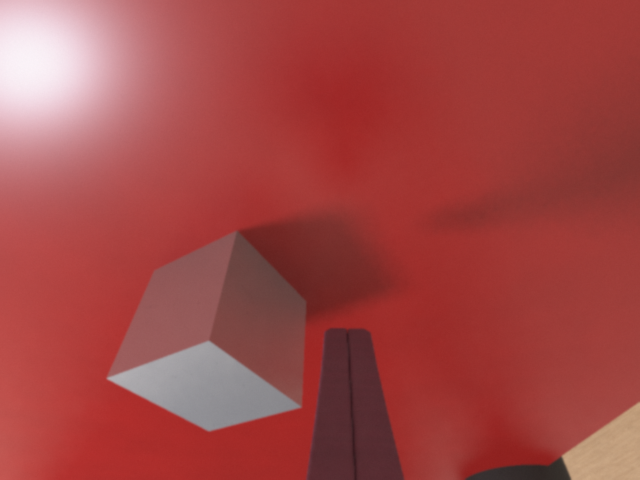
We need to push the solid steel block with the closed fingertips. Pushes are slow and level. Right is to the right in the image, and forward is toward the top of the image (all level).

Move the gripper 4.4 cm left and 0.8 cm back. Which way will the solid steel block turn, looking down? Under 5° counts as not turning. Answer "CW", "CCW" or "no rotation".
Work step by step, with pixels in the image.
The push goes from (347, 331) to (203, 344).
In the image, it goes mostly left.
The center of mass is at (222, 333). Projected to the push's height, it's at (213, 375).
The push's line passes above the center of mass.
Pushing left, above the center of mass, turns it counterclockwise.
Answer: CCW

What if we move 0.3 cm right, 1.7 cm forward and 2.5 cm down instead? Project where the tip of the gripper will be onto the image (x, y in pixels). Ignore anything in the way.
(354, 232)

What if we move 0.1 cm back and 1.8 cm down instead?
(344, 286)

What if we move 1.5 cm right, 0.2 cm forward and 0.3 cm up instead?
(398, 337)

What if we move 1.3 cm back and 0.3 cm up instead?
(345, 363)

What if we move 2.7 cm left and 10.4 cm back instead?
(279, 455)
